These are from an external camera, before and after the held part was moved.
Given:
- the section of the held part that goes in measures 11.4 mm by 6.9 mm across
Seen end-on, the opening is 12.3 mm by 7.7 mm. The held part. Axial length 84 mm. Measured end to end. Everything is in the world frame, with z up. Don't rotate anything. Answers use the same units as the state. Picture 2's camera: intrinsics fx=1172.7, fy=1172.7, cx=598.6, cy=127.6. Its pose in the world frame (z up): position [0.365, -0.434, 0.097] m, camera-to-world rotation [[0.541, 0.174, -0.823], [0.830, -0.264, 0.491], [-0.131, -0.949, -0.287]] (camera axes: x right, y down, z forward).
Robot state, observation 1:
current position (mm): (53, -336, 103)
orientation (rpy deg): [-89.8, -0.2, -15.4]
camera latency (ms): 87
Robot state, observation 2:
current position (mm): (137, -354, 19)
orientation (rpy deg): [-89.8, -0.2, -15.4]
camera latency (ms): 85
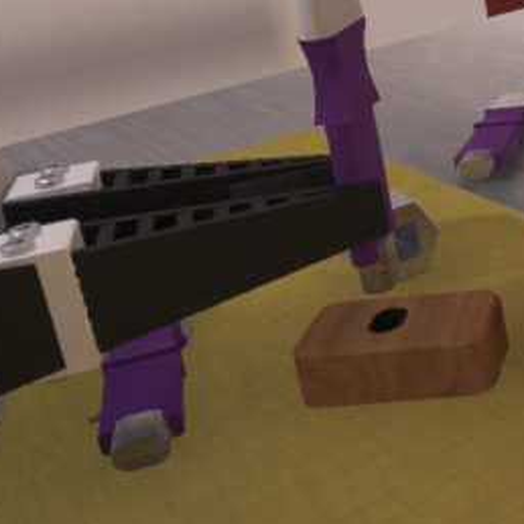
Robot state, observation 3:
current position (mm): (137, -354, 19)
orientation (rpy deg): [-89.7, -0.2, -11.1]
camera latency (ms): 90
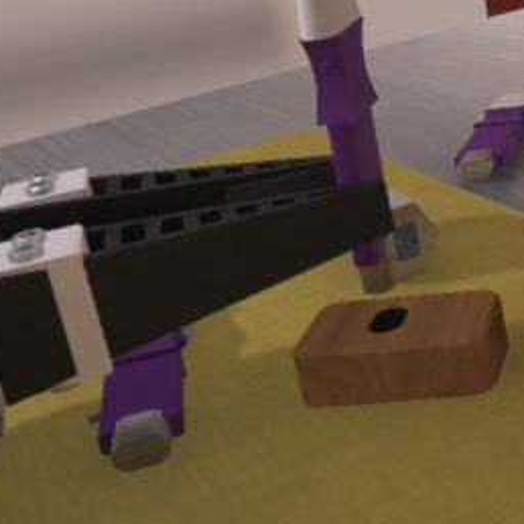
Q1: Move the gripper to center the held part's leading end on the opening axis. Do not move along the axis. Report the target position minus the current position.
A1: (0, 0, 0)
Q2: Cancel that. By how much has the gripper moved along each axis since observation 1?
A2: (84, -18, -84)
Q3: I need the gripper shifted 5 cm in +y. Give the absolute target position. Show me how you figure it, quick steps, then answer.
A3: Now at (137, -354, 19)
Move by (0, 50, 0)
x: 137 + 0 = 137
y: -354 + 50 = -304
z: 19 + 0 = 19
So: (137, -304, 19)
